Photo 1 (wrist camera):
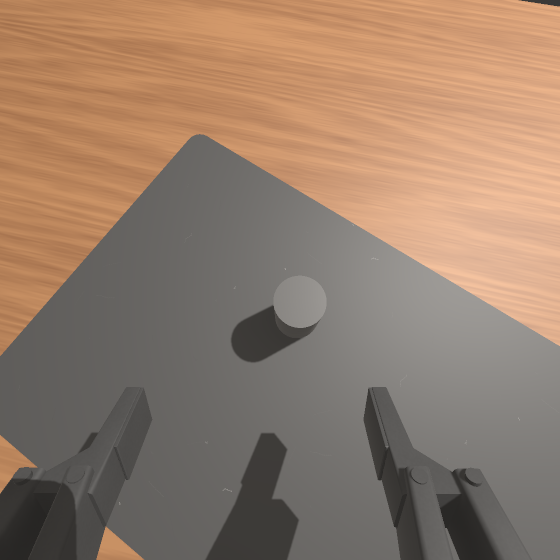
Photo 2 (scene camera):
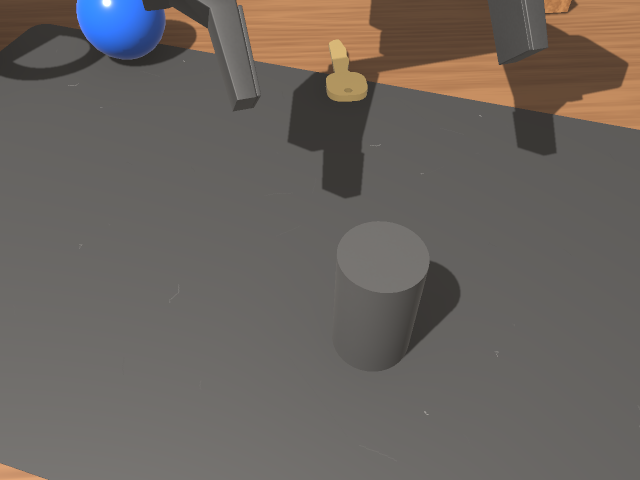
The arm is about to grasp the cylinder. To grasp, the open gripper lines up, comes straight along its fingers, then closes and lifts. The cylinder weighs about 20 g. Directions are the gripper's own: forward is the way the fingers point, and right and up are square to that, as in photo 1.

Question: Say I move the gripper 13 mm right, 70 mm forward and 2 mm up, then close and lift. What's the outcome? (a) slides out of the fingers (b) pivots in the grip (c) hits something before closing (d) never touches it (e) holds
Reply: e

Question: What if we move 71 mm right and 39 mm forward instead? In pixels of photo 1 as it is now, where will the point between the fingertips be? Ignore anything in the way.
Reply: (410, 338)

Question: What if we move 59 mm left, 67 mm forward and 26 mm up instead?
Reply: (148, 264)
